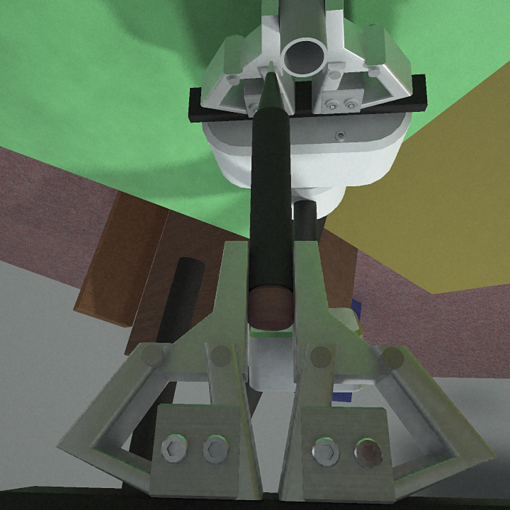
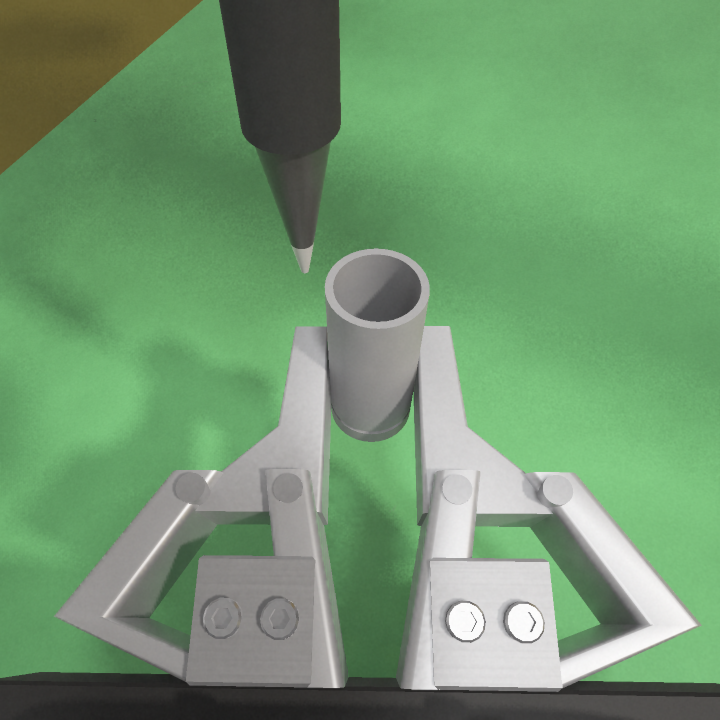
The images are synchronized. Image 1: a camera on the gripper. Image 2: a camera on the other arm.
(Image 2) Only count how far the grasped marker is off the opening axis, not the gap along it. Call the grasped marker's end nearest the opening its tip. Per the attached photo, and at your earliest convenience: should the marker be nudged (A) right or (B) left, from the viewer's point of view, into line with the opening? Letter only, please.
A
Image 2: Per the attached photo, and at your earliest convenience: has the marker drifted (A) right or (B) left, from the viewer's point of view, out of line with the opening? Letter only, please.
B
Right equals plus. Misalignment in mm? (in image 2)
-10.7 mm
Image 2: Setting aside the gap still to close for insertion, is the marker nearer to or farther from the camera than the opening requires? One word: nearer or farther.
farther
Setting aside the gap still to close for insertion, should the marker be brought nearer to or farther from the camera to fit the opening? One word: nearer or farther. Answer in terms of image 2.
nearer
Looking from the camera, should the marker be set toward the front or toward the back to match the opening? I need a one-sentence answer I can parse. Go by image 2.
It should be set toward the front.
